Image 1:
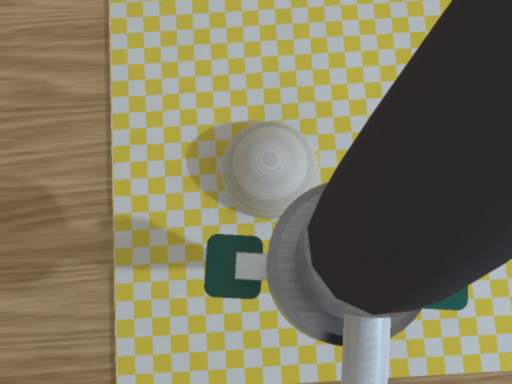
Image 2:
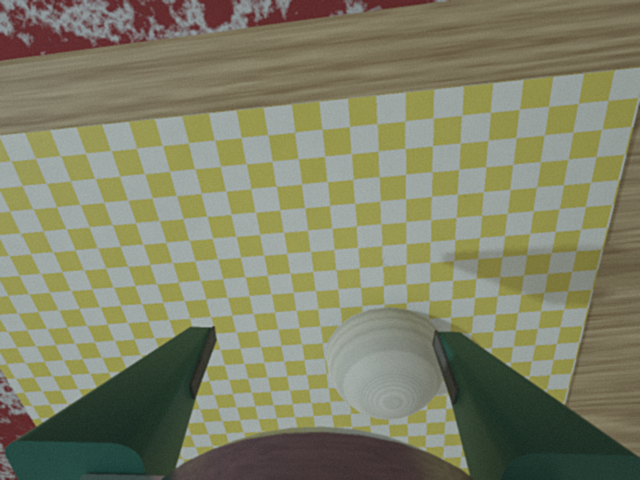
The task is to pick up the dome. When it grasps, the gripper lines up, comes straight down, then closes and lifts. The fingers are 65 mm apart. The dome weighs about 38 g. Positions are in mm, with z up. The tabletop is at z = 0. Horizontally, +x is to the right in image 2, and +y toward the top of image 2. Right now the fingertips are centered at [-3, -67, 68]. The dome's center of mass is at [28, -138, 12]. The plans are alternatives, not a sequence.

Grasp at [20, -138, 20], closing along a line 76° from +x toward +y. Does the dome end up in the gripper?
No

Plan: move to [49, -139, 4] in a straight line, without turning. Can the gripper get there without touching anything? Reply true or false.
false
